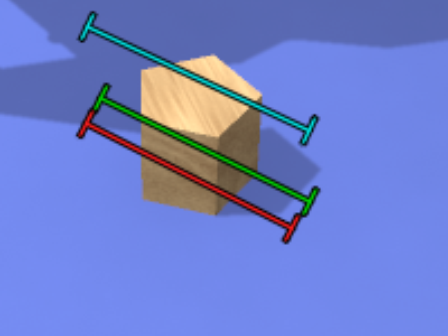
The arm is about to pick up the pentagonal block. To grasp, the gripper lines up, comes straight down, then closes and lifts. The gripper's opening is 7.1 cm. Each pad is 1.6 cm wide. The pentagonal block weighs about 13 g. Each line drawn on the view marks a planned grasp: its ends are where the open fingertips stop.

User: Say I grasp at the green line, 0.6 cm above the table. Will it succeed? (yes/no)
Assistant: yes
